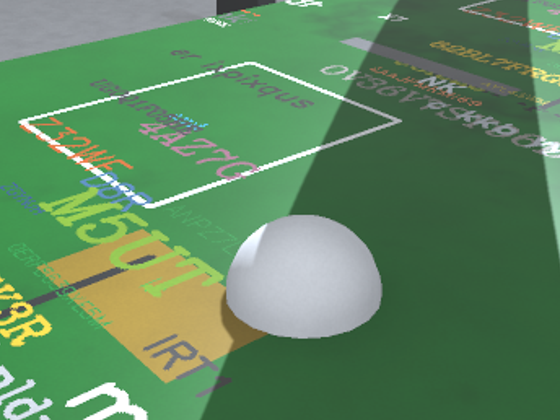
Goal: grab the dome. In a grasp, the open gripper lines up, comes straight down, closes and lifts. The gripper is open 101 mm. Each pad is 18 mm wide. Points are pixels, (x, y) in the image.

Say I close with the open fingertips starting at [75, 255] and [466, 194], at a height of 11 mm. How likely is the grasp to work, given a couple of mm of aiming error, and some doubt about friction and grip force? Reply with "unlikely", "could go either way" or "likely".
could go either way
